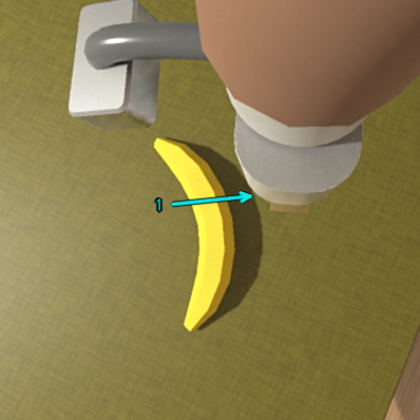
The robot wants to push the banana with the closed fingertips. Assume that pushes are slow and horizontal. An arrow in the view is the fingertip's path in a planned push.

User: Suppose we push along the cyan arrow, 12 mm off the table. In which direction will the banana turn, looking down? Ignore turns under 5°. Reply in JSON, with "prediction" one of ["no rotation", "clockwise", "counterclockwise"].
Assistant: {"prediction": "clockwise"}
